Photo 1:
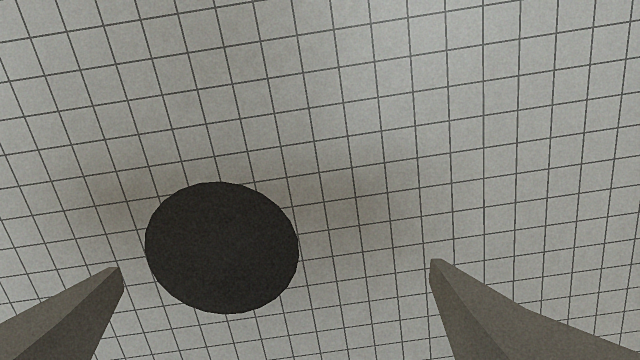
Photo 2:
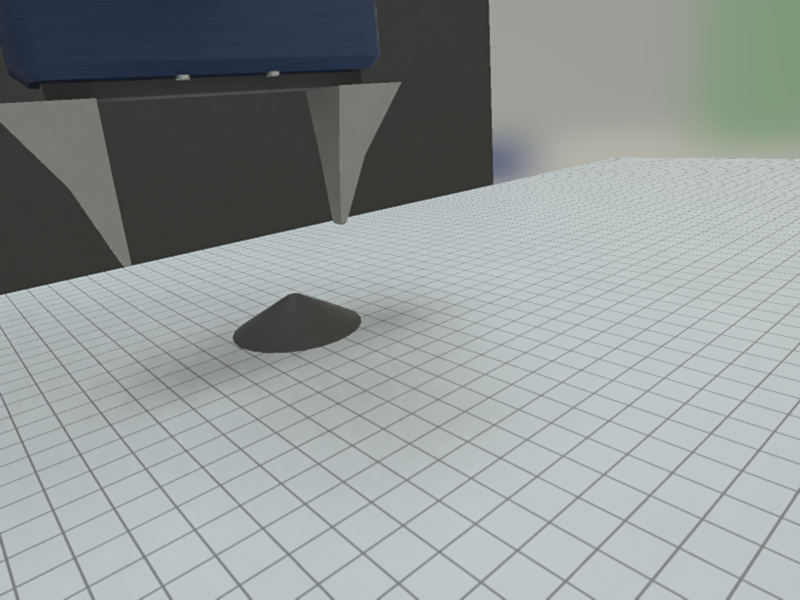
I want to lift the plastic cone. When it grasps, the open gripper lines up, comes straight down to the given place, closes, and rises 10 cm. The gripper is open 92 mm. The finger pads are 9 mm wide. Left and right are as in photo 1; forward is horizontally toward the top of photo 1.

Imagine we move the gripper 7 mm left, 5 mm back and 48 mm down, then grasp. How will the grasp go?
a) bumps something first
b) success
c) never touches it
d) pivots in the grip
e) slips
e

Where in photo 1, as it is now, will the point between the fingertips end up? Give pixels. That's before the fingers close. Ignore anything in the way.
(266, 217)

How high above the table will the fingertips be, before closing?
7 mm

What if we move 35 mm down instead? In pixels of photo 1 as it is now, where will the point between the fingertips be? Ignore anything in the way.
(283, 220)

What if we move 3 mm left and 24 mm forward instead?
(262, 199)

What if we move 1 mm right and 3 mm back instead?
(279, 280)

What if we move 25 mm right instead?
(361, 271)

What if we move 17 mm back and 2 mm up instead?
(278, 325)
